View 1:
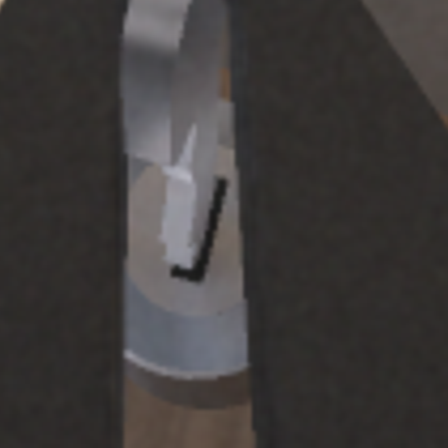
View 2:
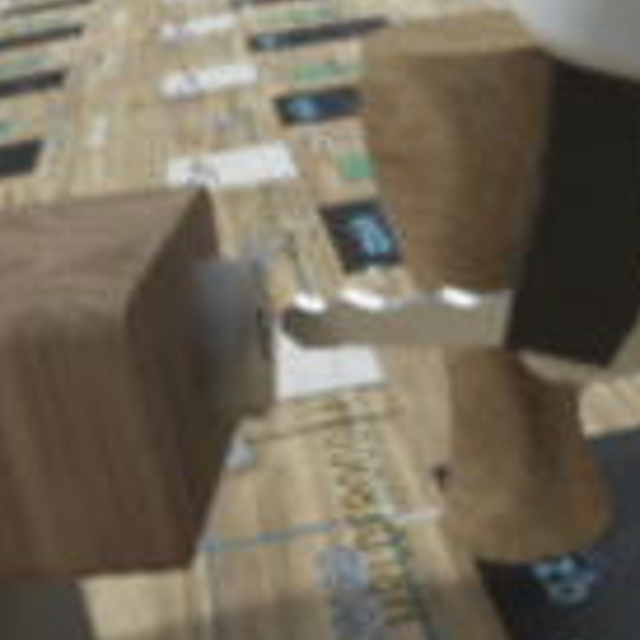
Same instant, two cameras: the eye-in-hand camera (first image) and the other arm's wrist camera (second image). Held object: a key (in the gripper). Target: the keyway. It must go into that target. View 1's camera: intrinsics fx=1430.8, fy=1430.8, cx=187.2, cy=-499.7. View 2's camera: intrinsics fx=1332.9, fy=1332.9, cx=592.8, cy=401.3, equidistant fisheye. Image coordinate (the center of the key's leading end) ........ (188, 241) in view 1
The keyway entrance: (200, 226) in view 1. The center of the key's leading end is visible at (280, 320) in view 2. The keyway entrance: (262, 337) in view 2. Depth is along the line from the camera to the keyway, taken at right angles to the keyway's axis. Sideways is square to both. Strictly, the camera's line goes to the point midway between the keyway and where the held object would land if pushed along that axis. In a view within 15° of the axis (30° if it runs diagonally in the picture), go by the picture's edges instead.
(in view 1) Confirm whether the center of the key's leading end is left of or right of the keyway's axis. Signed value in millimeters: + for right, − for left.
-1.3

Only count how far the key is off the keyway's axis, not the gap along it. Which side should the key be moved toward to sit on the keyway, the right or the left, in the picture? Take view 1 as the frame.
right

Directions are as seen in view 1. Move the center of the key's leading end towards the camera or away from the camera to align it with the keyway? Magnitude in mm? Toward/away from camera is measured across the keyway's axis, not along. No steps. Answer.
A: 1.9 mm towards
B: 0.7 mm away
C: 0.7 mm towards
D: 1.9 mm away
D

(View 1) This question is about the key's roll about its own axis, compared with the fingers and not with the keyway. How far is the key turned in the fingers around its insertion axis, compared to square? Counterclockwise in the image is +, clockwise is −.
-19°

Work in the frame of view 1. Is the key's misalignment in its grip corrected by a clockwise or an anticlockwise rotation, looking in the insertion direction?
Anticlockwise

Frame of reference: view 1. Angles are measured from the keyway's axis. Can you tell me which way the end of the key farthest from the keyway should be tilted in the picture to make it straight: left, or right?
Left

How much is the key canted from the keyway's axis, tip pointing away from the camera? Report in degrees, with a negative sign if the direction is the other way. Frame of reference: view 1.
4
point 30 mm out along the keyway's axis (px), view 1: (142, 58)
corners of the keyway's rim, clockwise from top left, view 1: (198, 171), (229, 179), (202, 284), (169, 276)
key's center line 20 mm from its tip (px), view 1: (188, 141)
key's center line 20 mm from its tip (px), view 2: (418, 316)
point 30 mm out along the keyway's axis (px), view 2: (472, 317)
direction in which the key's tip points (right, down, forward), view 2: [-1.00, 0.01, 0.08]
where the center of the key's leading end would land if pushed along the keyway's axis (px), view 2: (260, 322)
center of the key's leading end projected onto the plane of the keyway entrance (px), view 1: (193, 255)

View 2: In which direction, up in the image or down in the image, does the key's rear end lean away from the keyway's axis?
down
